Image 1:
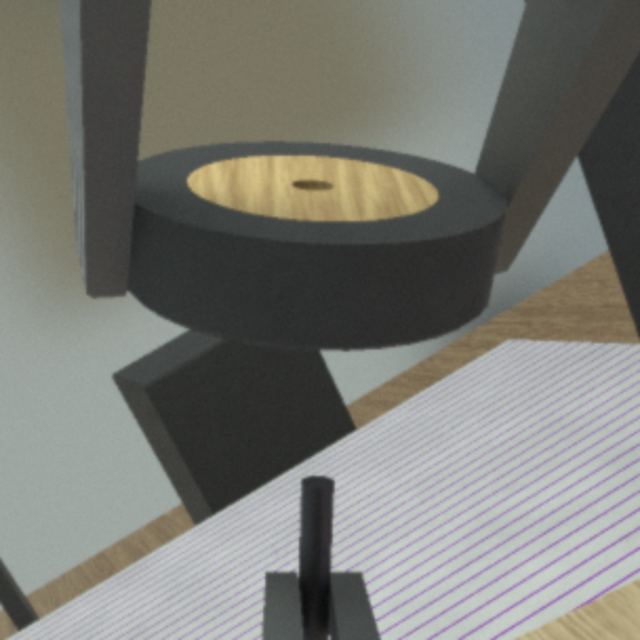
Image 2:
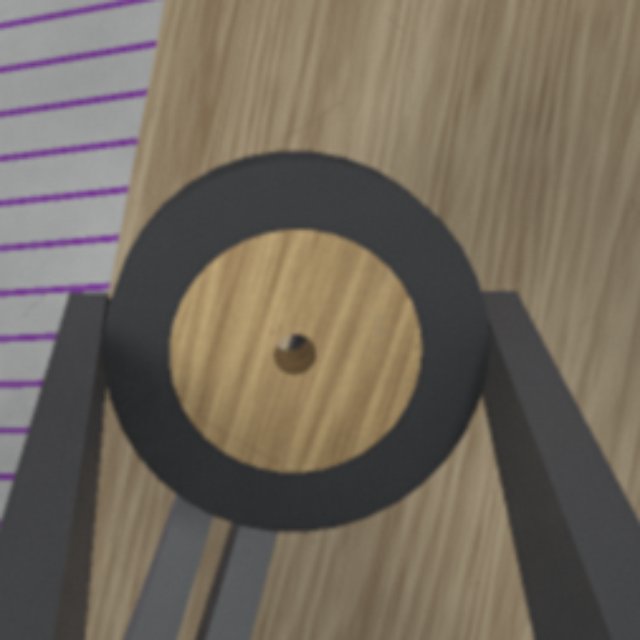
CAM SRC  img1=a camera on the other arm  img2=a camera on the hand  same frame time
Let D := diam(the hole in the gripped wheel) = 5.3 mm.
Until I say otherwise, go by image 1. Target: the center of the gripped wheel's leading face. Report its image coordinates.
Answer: (305, 282)
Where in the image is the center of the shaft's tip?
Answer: (317, 481)
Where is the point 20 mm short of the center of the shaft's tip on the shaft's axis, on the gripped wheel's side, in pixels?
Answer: (322, 342)
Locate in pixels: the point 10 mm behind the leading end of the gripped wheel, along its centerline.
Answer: (311, 202)
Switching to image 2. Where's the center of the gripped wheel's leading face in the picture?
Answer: (289, 331)
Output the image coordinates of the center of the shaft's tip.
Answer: (297, 309)
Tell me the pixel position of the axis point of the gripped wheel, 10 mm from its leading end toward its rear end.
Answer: (294, 350)
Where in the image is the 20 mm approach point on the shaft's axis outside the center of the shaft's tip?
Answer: (307, 318)
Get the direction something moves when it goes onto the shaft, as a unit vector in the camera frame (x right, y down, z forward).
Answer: [0.03, -0.13, 0.99]
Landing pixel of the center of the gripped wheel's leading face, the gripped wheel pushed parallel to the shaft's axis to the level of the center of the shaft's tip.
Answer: (278, 315)
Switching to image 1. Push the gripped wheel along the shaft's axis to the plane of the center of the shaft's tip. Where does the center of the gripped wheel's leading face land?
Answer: (300, 485)
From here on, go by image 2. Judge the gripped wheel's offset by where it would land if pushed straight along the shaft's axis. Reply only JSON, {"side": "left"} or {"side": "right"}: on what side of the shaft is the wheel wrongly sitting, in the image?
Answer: {"side": "left"}
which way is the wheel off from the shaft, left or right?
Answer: left
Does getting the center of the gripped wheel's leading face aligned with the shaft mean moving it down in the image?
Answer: No
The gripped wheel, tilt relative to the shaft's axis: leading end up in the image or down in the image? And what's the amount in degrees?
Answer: 9 deg up
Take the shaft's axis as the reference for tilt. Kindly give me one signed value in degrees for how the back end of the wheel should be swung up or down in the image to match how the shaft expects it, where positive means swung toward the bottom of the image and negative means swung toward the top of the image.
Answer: -9°
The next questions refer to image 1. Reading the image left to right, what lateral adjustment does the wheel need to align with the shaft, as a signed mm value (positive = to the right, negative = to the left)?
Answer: +2.5 mm
